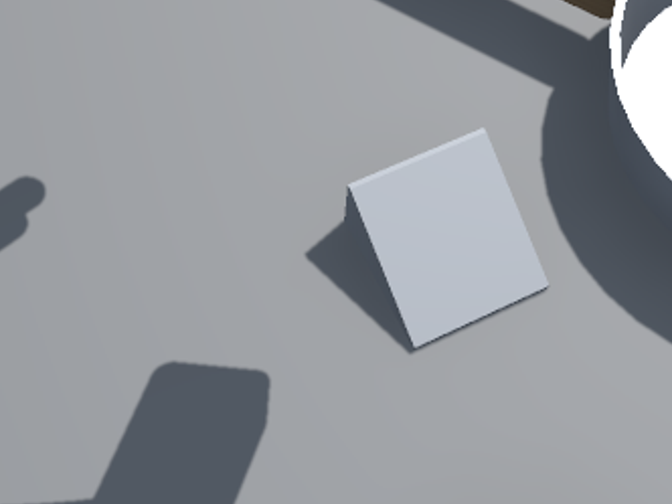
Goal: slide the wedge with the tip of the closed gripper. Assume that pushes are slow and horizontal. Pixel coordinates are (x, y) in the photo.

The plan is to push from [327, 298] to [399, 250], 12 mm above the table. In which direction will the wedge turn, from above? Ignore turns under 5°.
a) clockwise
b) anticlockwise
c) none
c
